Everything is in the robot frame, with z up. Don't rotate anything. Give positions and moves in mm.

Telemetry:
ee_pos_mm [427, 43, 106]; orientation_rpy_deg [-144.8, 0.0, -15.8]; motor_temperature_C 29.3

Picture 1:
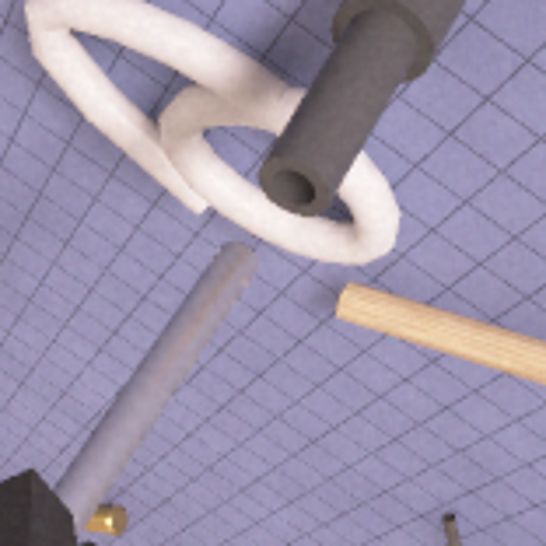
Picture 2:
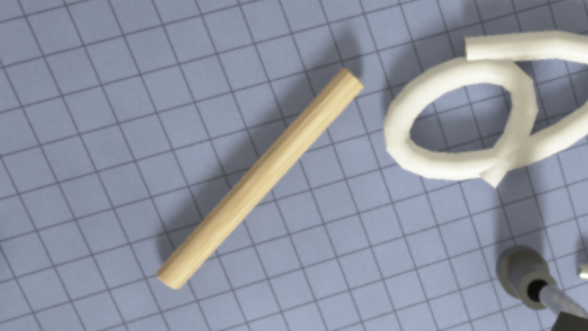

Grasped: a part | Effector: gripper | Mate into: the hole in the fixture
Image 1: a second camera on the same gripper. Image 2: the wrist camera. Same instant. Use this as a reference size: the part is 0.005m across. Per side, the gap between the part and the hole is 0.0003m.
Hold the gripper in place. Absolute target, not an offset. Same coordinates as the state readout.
[427, 43, 106]
